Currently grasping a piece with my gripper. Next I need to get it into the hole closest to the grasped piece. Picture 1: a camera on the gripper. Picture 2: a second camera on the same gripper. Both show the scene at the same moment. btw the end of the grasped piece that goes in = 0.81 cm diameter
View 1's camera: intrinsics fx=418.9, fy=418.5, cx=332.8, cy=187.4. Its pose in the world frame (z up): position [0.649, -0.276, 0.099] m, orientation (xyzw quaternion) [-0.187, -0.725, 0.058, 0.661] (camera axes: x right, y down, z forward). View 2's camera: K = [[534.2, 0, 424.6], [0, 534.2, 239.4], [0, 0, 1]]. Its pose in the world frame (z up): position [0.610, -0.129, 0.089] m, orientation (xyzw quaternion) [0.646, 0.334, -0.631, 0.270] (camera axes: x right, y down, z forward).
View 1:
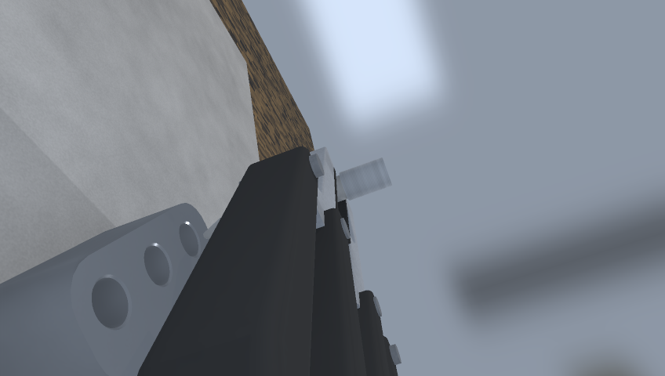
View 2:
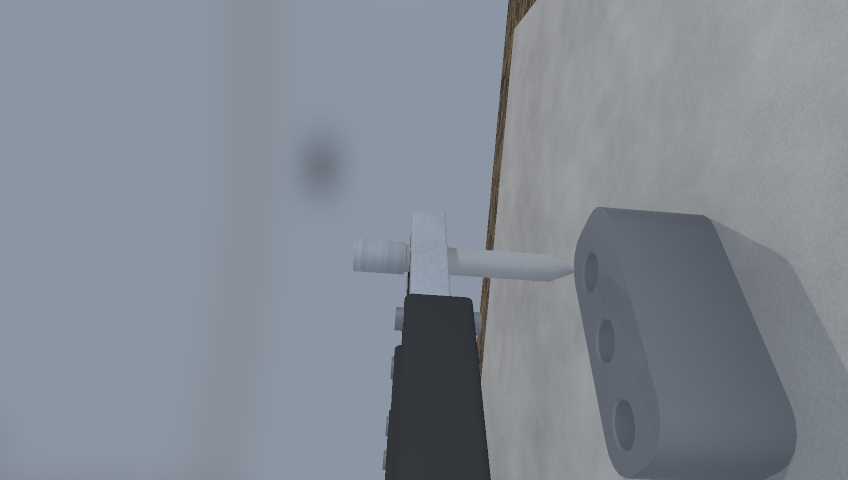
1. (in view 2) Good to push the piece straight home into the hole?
Yes. It's lined up and straight, so slide it straight in.
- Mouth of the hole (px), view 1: [190, 239]
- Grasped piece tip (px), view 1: [204, 235]
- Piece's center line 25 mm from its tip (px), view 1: [272, 211]
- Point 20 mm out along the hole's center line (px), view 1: [243, 220]
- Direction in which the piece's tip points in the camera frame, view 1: [-0.94, 0.33, 0.12]
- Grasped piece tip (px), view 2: [573, 270]
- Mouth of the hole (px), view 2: [589, 272]
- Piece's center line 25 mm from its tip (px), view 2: [490, 264]
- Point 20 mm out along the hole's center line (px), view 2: [523, 267]
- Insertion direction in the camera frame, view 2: [1.00, 0.07, 0.06]
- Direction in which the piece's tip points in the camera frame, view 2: [1.00, 0.07, 0.06]
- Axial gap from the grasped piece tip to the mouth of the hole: 5.2 mm
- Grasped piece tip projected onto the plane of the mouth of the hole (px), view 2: [590, 271]
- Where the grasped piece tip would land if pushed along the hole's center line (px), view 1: [191, 240]
